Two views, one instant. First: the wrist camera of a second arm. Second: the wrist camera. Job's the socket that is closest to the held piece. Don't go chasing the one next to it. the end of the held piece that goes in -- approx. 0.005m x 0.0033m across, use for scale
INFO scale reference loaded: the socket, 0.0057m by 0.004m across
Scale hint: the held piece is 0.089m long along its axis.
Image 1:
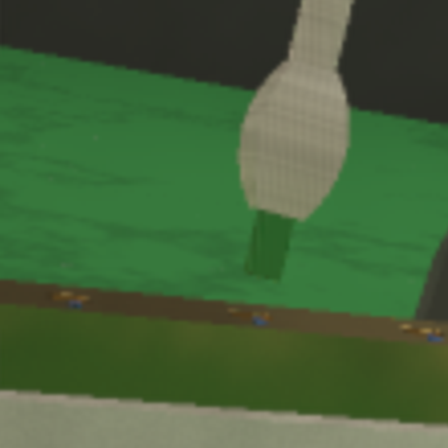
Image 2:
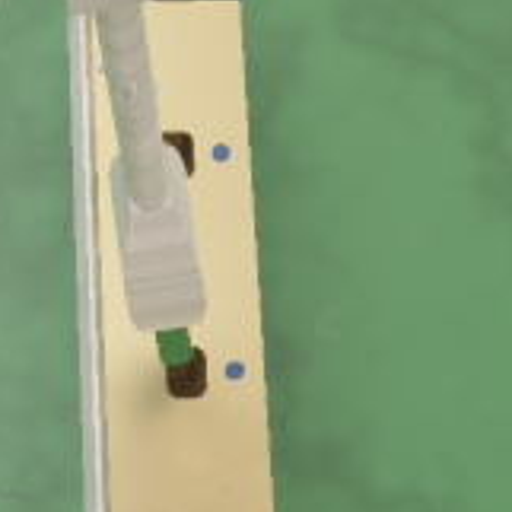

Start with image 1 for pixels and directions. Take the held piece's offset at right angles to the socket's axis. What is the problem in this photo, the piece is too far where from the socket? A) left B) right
B

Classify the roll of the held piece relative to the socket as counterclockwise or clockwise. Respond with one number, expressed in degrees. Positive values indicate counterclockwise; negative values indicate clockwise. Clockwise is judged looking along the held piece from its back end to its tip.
4.8

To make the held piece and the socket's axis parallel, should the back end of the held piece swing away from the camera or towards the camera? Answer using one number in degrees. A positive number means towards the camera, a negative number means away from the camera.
11.6

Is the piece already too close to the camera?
No

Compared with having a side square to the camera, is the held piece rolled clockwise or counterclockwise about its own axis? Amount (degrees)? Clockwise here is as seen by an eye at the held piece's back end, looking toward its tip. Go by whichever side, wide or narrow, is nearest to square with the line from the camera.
Can't tell exactly from this view: probably between 6.0° counterclockwise and 58.0° counterclockwise. I'd look again from closer, or from another side.

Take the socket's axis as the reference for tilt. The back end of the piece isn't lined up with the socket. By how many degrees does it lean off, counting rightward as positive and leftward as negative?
+4.9°

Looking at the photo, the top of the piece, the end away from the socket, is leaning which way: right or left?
right
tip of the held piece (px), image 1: (261, 277)
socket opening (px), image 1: (251, 315)
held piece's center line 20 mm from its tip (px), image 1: (295, 133)
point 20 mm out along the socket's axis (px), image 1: (272, 169)
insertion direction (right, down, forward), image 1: [-0.16, 0.97, 0.17]
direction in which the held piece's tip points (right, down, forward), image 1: [-0.23, 0.97, -0.03]
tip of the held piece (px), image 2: (174, 343)
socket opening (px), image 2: (186, 372)
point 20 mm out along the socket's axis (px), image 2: (208, 293)
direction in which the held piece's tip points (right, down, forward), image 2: [0.25, 0.42, 0.87]
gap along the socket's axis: 5.0 mm
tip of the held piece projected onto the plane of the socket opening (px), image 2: (169, 362)
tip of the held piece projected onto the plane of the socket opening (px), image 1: (256, 313)

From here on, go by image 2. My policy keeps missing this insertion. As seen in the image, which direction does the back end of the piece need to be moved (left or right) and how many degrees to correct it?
Right, 11.7 degrees

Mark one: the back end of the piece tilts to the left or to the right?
left
